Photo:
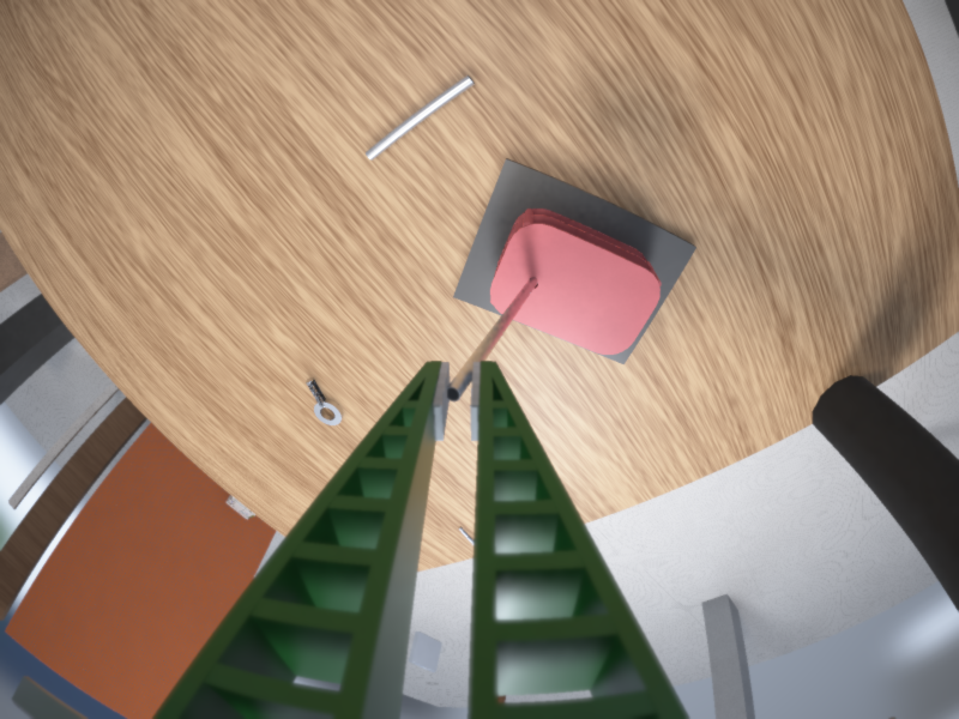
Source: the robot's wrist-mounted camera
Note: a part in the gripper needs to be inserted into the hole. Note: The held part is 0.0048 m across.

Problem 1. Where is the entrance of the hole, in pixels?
x=532, y=284

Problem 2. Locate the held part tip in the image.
x=533, y=281

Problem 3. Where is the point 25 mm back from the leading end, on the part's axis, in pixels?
x=523, y=294

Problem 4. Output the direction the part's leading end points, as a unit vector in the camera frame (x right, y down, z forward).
[0.27, -0.42, 0.87]

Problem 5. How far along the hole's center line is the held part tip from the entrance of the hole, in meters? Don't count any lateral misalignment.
0.0008 m

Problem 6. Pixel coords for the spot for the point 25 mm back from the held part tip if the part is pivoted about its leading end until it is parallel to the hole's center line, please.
x=531, y=302

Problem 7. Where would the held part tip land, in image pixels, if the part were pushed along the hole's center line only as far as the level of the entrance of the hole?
x=533, y=280

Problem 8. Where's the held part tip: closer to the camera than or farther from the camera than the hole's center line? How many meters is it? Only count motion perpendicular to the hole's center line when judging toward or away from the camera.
0.0024 m closer

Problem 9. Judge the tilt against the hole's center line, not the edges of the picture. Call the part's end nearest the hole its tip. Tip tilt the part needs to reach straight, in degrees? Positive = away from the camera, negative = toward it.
-8°

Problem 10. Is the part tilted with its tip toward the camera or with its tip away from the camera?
It's tilted 8° with its tip away from the camera.

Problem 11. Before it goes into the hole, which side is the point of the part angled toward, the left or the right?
It's angled toward the right.

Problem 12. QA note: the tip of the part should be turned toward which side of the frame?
Left
